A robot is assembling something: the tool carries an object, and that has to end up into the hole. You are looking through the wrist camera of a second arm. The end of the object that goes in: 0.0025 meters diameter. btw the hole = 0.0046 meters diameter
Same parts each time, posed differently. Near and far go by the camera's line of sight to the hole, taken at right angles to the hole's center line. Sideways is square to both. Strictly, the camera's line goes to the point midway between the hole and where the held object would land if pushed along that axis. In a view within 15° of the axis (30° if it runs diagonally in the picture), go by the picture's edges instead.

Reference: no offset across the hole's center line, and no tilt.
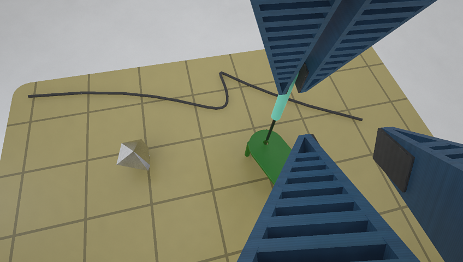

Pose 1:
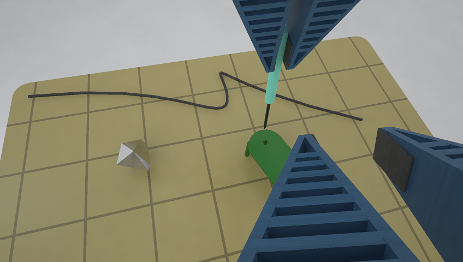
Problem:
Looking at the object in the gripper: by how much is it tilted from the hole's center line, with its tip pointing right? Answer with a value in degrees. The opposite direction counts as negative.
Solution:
4

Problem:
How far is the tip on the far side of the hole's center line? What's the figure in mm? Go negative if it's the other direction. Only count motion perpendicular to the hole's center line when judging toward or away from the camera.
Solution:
7.3

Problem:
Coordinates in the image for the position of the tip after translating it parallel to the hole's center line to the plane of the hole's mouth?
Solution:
(262, 133)

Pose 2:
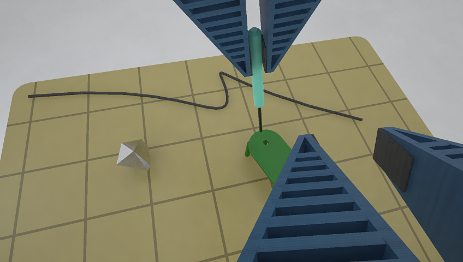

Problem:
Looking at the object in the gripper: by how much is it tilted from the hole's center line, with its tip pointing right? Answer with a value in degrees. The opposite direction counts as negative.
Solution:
10

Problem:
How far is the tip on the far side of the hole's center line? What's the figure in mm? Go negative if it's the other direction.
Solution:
1.3

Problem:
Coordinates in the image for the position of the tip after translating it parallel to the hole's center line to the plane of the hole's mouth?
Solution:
(259, 138)

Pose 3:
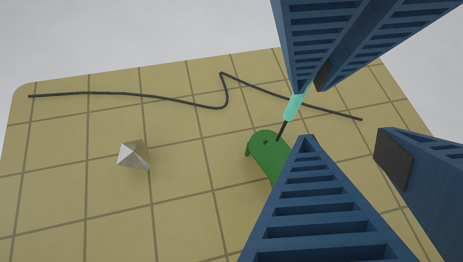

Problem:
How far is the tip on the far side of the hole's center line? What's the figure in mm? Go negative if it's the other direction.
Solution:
-7.0

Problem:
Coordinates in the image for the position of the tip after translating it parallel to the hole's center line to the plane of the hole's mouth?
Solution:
(271, 152)

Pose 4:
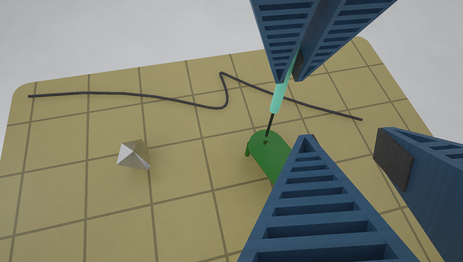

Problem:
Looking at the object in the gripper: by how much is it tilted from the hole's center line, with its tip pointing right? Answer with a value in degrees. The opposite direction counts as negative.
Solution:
2

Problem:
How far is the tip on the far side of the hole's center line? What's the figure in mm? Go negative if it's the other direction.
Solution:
3.0

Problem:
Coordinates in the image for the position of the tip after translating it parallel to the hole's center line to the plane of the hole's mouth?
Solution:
(265, 138)

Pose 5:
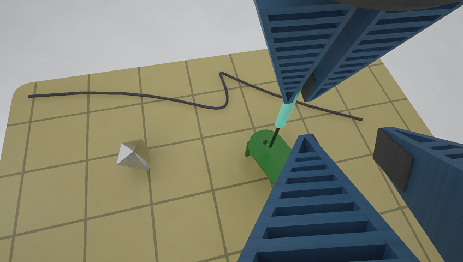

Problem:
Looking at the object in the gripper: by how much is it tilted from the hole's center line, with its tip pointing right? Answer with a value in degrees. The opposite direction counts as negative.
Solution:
0

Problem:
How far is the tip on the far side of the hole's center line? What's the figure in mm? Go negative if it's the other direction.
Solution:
-6.4

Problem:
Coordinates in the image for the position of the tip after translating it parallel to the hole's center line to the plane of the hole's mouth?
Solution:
(268, 150)

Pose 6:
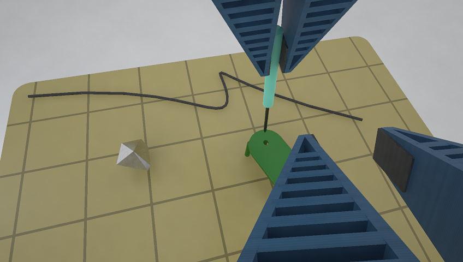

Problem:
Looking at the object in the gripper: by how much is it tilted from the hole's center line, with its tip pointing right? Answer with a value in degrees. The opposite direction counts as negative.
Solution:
6

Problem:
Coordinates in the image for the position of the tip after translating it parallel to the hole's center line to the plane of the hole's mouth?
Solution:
(261, 140)

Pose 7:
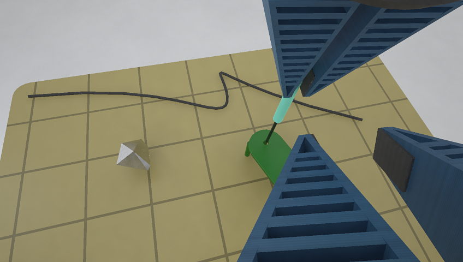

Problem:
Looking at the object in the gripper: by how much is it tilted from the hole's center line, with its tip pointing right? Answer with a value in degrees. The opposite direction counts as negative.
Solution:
-2

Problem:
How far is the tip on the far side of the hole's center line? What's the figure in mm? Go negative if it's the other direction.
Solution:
-1.3

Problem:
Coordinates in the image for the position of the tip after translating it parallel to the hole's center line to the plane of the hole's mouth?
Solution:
(265, 143)
